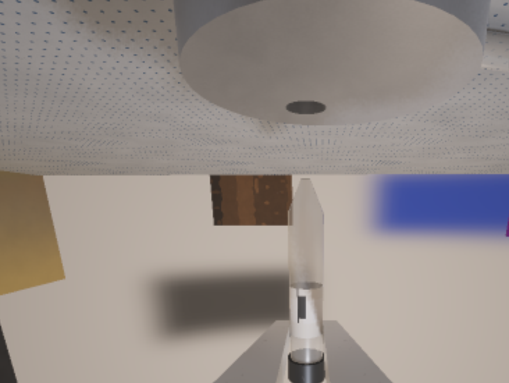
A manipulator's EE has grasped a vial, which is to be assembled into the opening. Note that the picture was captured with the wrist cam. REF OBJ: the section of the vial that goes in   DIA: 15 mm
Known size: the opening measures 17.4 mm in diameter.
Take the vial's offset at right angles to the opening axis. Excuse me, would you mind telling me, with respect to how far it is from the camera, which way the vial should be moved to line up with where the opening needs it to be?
Farther from the camera

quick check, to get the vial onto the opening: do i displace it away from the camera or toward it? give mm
away from the camera, 14.2 mm

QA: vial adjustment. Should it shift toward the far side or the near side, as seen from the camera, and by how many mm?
Far side, 14.2 mm
